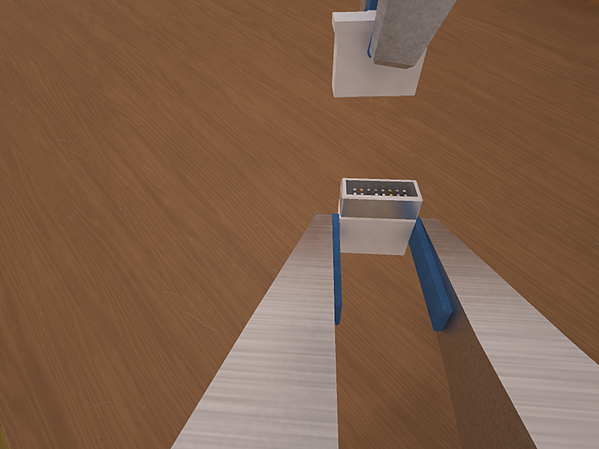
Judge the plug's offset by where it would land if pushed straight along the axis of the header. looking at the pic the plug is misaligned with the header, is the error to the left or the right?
to the left
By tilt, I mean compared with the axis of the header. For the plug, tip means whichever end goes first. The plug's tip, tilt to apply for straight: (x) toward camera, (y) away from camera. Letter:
x
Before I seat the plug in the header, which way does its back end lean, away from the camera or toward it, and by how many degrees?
Toward the camera, by 3 degrees.
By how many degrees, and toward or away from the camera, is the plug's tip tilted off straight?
3 degrees, away from the camera.
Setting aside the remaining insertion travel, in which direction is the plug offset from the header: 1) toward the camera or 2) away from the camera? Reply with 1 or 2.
2
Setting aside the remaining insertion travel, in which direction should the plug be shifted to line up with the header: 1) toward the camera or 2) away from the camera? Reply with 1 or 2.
1
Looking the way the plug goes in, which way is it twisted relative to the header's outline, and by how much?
Counterclockwise, 4°
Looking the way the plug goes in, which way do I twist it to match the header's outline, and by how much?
Clockwise, 4°
